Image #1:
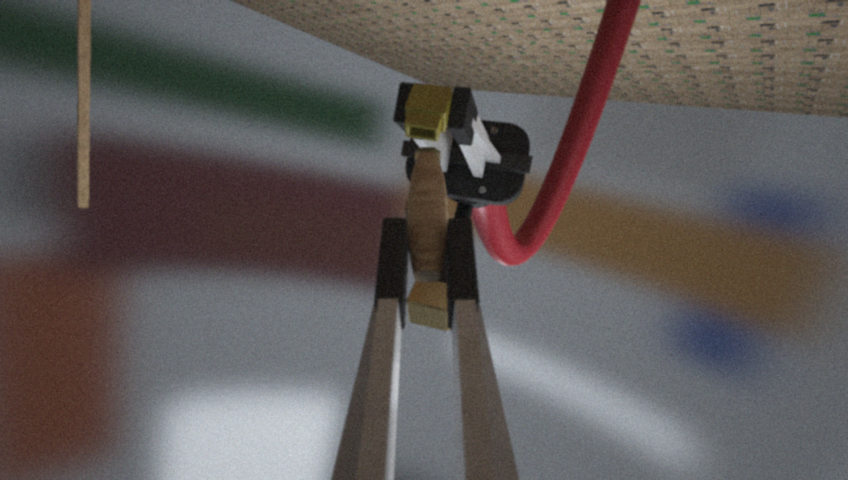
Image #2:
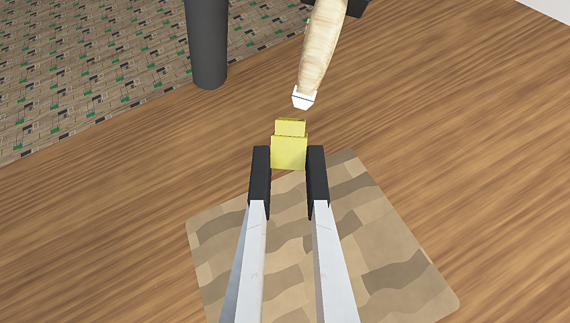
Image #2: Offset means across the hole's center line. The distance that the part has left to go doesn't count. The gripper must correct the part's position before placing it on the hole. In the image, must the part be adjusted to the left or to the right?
To the left

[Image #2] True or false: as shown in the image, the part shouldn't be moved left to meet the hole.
False

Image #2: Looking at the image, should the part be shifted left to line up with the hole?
Yes

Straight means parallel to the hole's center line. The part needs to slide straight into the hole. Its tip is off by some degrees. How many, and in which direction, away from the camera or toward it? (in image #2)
9 degrees, toward the camera.

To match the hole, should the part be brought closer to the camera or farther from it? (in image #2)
Farther

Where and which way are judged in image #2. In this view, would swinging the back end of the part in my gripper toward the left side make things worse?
No
